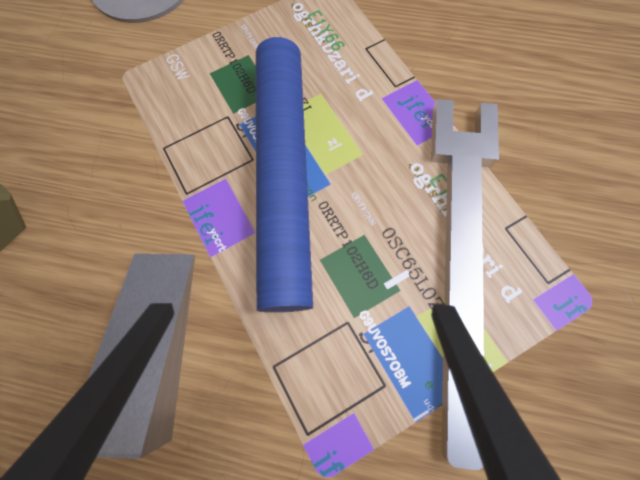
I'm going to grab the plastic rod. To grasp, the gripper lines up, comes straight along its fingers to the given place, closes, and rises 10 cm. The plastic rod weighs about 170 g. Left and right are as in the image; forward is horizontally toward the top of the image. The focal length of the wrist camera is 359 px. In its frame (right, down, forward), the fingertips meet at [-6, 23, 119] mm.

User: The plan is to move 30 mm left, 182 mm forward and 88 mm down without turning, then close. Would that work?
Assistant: No.

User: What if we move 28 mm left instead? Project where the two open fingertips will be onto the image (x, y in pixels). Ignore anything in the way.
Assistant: [91, 308] and [346, 310]

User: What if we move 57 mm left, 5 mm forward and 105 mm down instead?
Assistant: [154, 317] and [292, 319]

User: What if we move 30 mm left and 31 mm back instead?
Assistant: [65, 409] and [340, 414]

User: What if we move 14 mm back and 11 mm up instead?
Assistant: [149, 353] and [445, 356]

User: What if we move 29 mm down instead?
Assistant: [202, 315] and [412, 317]

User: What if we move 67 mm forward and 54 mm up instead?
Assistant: [114, 8] and [466, 1]
